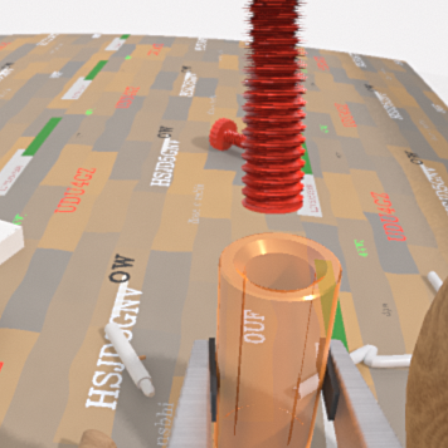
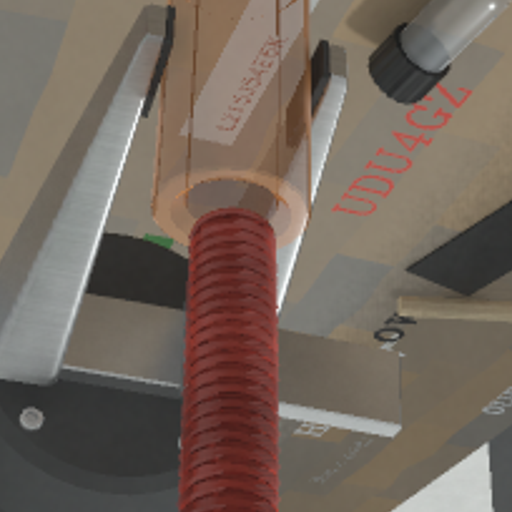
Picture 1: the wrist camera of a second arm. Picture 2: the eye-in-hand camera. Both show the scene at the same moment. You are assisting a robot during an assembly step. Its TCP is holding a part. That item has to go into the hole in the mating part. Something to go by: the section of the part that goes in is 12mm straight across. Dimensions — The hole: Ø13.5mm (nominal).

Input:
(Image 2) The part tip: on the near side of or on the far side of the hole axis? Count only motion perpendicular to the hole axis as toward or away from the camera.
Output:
Near side

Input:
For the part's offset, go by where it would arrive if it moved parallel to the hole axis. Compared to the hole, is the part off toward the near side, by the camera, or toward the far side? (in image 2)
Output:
Toward the near side, 7.1 mm.

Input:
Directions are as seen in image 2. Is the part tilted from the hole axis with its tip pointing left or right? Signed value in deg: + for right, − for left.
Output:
-2

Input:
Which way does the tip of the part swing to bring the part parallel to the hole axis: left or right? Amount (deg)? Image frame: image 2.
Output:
2° right

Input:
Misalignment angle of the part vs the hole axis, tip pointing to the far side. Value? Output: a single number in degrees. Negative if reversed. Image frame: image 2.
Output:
12

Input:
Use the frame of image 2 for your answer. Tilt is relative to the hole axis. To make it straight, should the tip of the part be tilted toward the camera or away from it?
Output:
The tip should be tilted 12° toward the camera.

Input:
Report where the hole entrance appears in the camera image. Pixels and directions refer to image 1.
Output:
[280, 262]

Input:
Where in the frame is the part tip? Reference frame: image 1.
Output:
[272, 205]

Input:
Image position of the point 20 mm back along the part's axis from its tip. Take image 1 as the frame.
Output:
[273, 100]

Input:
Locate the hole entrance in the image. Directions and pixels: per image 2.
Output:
[230, 215]

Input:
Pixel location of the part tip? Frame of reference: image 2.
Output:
[232, 235]

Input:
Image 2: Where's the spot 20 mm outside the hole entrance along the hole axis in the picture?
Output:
[224, 336]

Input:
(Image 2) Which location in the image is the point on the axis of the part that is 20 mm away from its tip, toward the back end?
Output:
[231, 349]

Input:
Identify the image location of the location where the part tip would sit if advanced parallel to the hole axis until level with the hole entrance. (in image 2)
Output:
[234, 186]

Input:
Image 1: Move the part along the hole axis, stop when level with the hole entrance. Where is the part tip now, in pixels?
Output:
[269, 243]

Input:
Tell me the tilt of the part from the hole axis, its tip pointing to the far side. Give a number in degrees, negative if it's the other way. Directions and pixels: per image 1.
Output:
-11

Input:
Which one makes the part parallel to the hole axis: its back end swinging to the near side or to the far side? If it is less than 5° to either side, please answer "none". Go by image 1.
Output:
Near side
